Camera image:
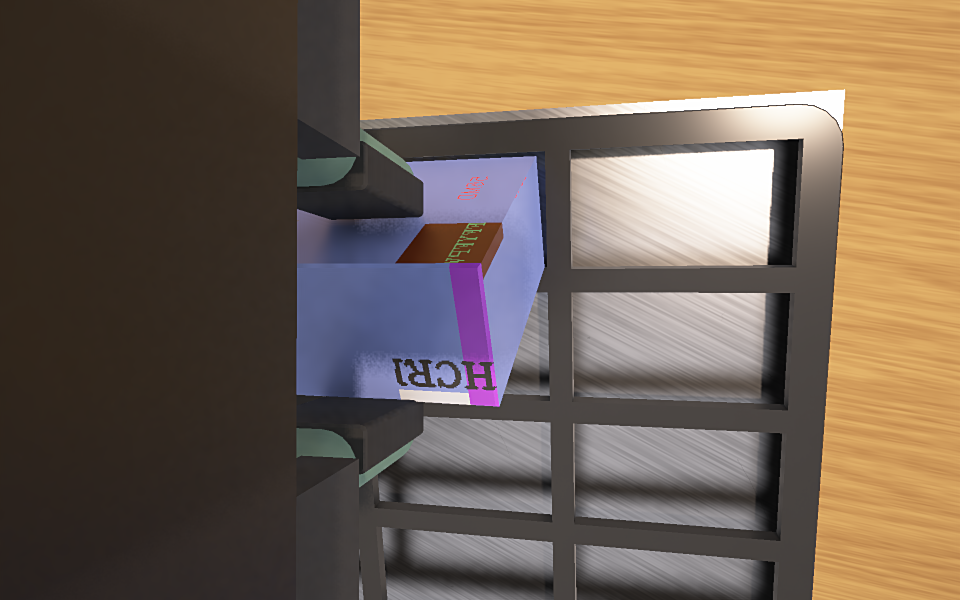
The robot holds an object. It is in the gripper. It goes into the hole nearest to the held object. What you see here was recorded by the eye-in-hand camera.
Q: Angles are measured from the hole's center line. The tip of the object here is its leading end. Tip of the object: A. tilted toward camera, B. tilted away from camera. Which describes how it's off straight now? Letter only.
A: A
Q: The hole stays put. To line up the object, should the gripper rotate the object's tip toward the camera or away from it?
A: Rotate the tip 6° away from the camera.
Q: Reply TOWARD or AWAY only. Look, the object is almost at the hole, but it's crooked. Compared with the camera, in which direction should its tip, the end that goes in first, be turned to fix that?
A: AWAY
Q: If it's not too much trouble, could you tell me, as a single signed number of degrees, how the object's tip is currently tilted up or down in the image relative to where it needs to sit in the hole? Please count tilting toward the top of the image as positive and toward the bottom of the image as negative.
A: +17°
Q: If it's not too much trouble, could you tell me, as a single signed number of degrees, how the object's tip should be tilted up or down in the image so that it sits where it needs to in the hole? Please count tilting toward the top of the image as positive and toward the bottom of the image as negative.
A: -17°
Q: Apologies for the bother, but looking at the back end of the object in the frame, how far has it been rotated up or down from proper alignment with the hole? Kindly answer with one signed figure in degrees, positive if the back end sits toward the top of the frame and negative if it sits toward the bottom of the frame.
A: -17°
